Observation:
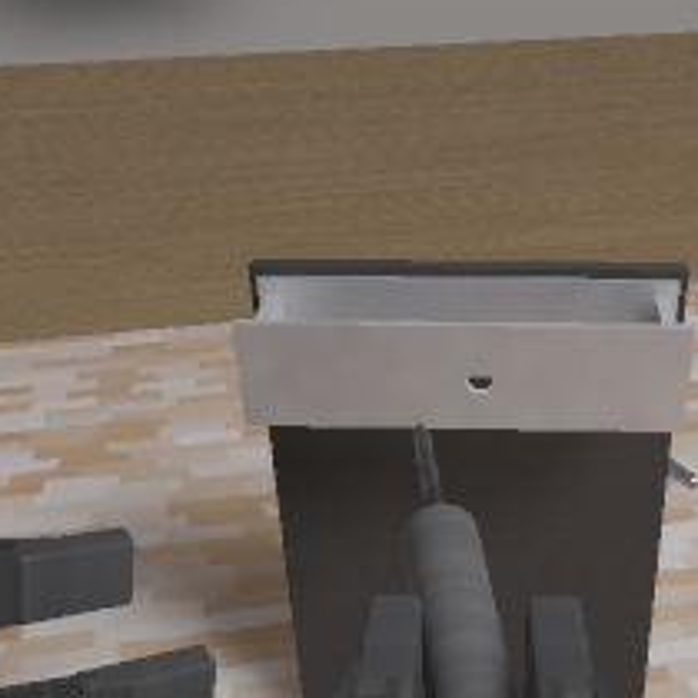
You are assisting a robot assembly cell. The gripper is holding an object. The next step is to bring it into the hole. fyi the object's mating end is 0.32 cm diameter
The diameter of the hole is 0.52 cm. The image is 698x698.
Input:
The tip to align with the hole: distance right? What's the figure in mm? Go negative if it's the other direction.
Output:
11
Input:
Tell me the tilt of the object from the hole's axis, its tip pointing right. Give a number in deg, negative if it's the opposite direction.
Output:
-11
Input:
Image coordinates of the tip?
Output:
(418,422)
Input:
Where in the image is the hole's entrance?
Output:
(480,382)
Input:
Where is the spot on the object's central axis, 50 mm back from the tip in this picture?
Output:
(452,599)
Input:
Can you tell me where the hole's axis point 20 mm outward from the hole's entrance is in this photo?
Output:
(476,433)
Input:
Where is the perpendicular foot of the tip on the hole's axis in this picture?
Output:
(476,428)
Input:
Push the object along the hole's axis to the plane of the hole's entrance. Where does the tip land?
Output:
(426,377)
